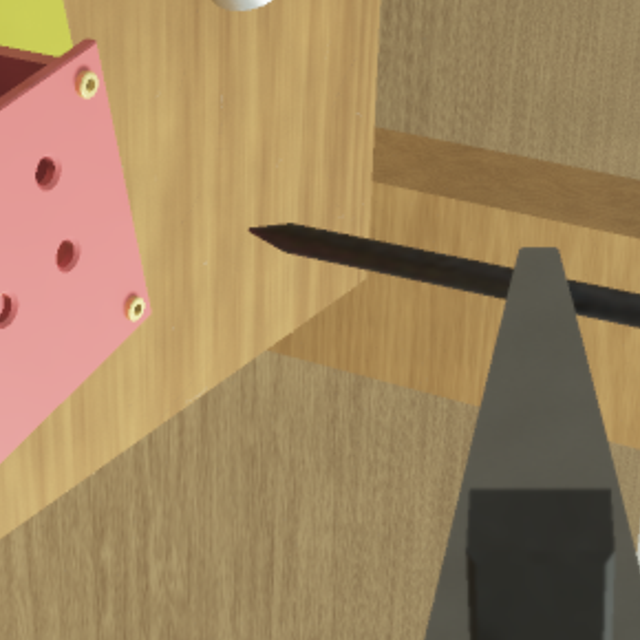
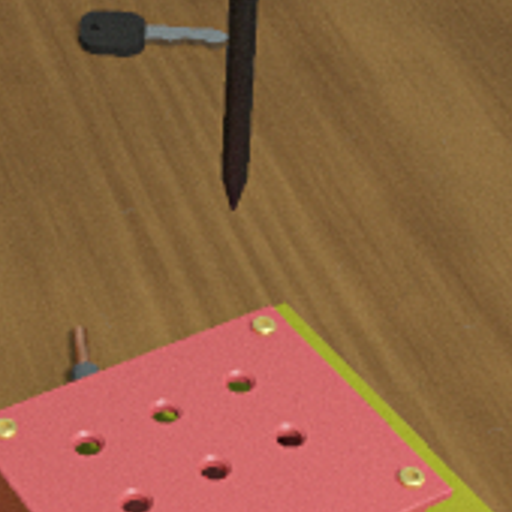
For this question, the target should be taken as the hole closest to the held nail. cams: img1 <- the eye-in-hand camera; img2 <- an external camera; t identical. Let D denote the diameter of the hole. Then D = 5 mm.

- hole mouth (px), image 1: (48, 172)
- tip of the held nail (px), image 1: (249, 229)
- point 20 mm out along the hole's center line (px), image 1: (150, 195)
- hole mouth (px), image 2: (239, 381)
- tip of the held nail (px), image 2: (233, 210)
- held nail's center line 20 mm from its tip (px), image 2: (237, 110)
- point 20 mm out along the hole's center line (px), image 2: (247, 300)
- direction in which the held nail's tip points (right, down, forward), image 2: [-0.03, 0.71, 0.71]
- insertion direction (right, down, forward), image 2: [-0.06, 0.69, 0.72]
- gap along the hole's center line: 0.0412 m
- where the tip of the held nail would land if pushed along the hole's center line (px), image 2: (217, 384)
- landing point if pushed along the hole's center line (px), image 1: (30, 178)

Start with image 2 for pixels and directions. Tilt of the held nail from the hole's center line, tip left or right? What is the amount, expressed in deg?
2.0 deg right

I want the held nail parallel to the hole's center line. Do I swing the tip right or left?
left

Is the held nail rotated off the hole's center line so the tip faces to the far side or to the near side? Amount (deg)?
1.3 deg to the near side

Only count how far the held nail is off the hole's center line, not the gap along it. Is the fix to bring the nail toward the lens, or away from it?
Away from the lens, 1.6 mm.

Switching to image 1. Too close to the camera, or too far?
Too close.

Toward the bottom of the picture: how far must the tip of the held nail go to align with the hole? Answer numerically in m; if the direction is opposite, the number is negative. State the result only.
-0.0017
